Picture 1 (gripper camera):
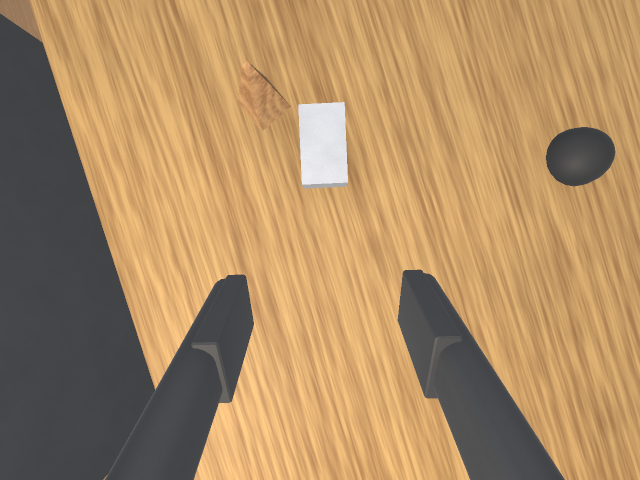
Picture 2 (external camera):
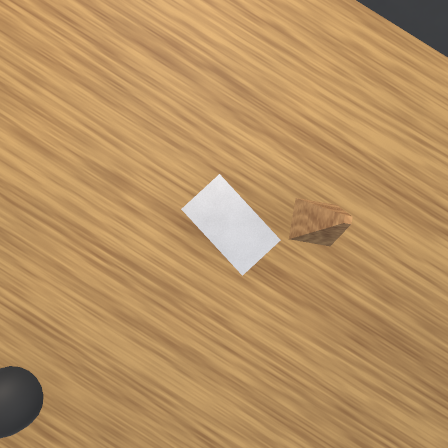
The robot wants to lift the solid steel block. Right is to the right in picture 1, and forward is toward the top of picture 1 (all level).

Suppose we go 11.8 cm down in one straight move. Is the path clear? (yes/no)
no
